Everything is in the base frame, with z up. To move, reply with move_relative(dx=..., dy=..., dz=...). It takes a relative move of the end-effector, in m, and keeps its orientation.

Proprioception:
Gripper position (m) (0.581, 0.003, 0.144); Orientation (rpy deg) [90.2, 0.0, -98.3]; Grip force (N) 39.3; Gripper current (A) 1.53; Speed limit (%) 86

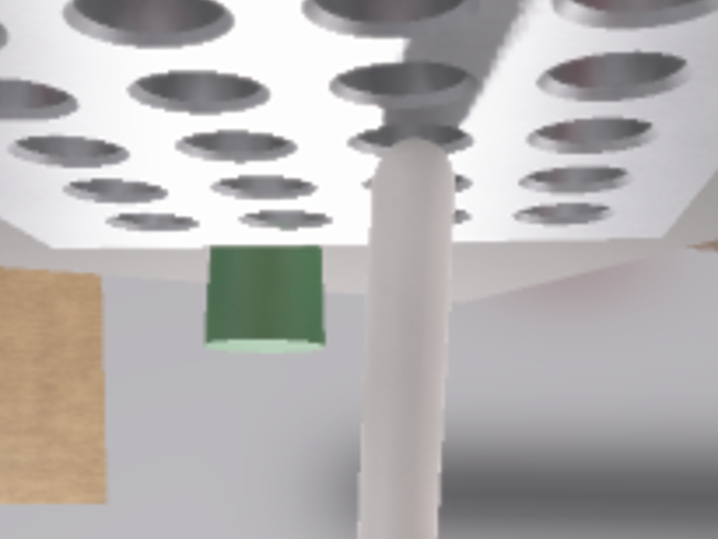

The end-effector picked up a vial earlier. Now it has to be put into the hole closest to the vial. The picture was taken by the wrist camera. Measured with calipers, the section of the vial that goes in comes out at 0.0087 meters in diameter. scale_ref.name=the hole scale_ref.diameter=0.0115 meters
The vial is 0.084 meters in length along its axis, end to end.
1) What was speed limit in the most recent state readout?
86%

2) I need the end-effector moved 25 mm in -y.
move_relative(dx=0.000, dy=-0.025, dz=0.000)
